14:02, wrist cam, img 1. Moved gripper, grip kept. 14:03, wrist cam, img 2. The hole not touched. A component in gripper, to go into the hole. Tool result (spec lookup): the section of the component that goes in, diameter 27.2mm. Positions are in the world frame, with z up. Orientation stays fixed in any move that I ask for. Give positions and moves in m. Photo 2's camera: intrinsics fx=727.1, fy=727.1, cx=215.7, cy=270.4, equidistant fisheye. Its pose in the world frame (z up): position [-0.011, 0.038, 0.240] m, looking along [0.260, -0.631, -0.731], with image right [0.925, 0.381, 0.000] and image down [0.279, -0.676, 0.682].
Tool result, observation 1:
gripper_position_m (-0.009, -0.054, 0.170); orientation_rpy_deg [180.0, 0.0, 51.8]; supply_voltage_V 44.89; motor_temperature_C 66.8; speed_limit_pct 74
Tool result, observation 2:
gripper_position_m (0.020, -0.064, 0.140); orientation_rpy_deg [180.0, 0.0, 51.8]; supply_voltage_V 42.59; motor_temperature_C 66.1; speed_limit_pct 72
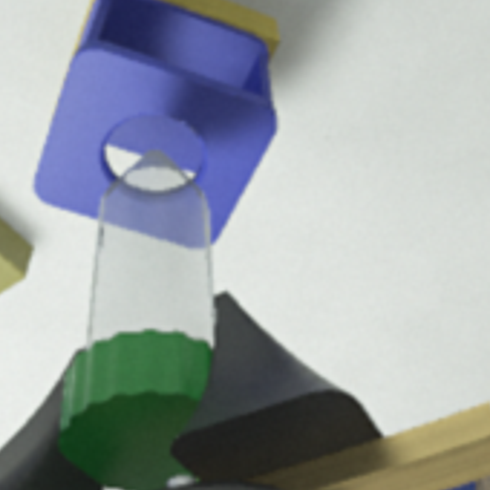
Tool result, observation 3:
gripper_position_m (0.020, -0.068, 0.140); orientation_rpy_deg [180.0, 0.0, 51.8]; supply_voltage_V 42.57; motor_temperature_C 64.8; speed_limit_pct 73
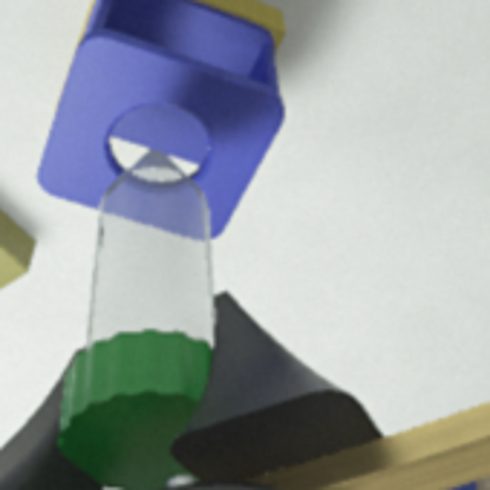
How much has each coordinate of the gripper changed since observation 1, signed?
(0.029, -0.014, -0.030)
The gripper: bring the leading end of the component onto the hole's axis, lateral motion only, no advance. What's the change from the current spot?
(0.001, -0.002, 0.000)
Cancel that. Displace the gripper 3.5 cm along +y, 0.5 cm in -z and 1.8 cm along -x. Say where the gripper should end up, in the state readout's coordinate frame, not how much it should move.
(0.002, -0.033, 0.135)
